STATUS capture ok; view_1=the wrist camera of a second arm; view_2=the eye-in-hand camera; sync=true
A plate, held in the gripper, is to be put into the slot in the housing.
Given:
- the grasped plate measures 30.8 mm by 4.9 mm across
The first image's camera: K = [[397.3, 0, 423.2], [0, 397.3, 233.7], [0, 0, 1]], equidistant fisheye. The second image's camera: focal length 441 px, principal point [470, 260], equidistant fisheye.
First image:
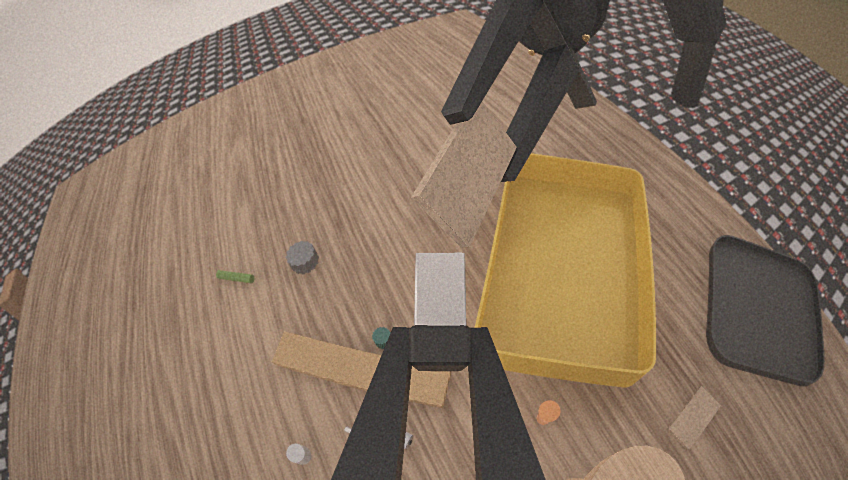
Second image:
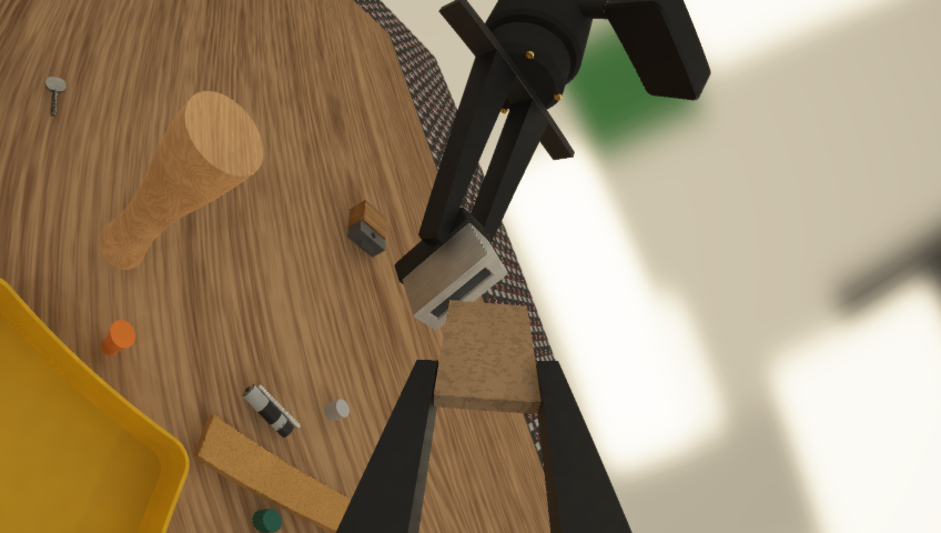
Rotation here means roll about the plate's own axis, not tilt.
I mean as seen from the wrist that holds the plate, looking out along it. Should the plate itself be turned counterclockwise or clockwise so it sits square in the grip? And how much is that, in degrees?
counterclockwise, 5 deg
